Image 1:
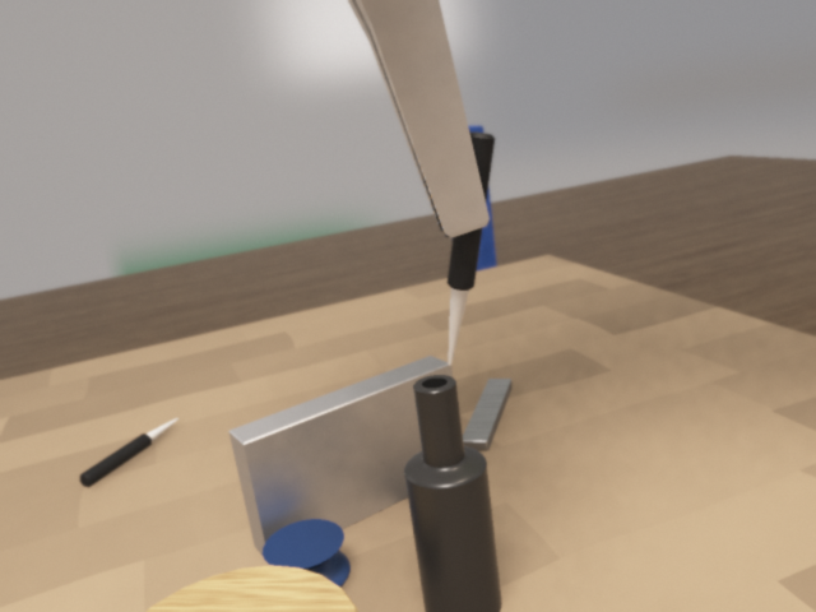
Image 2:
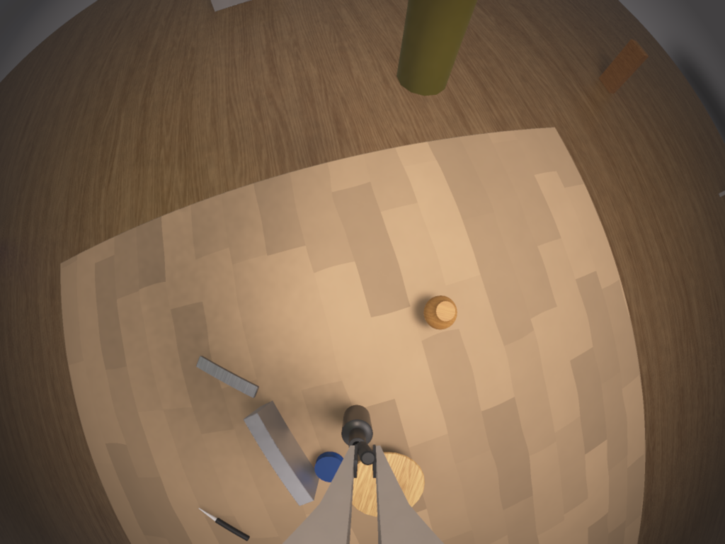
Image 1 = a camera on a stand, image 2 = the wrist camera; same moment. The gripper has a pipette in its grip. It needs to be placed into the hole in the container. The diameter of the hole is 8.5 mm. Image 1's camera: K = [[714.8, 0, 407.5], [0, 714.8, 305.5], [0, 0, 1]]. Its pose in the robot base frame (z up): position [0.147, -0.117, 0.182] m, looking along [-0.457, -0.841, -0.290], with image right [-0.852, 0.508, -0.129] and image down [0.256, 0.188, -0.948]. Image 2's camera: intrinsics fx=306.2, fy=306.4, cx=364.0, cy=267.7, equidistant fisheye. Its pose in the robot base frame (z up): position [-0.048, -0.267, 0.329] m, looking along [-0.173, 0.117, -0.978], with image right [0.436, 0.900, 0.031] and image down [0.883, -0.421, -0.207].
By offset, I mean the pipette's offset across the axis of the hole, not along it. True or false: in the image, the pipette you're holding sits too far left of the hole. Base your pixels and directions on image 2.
False
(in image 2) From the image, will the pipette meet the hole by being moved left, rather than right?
Yes
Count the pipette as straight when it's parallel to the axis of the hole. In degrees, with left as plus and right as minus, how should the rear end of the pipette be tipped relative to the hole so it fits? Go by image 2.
+3°
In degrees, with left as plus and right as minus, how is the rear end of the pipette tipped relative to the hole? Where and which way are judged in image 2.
-3°
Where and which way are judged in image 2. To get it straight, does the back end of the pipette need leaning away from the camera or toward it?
Away from the camera
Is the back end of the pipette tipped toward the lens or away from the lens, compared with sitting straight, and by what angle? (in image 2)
Toward the lens, 13°
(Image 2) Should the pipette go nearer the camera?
No
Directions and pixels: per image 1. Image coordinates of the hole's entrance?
(434, 383)
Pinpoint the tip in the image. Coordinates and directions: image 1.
(449, 364)
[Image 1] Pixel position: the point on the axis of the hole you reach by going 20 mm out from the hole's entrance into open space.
(427, 326)
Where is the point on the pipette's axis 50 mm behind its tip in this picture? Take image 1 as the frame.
(470, 213)
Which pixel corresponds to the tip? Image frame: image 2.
(359, 442)
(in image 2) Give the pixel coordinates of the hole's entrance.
(357, 445)
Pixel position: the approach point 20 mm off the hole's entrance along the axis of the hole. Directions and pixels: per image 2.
(357, 455)
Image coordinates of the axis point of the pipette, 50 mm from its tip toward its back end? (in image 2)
(364, 451)
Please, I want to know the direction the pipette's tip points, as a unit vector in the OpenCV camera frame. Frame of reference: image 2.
[-0.08, 0.43, 0.90]
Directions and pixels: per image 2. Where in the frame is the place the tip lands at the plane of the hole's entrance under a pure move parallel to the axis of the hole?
(359, 439)
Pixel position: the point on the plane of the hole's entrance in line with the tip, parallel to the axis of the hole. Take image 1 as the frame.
(451, 382)
